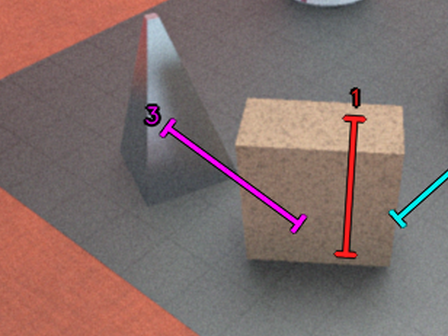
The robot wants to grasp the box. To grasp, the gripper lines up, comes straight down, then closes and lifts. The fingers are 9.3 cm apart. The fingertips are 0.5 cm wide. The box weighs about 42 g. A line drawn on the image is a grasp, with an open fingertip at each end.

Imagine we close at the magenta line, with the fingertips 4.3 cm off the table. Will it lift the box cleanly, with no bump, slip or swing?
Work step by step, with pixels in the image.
Open fingertips: (167, 127) and (298, 223)
Way in: clear.
The fingers overlap it by 2.8 cm from their tips.
They meet a corner or a slope.
That's too steep for friction to hold.
Answer: No.
